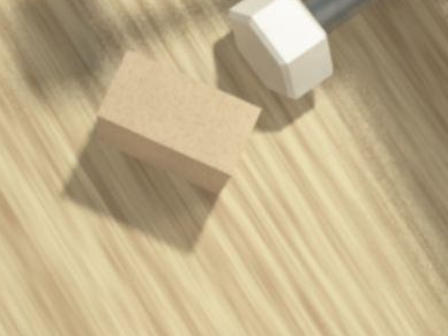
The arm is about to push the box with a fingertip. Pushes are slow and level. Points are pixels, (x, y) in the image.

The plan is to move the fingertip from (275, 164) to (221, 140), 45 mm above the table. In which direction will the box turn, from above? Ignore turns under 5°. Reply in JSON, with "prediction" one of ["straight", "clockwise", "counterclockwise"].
{"prediction": "straight"}
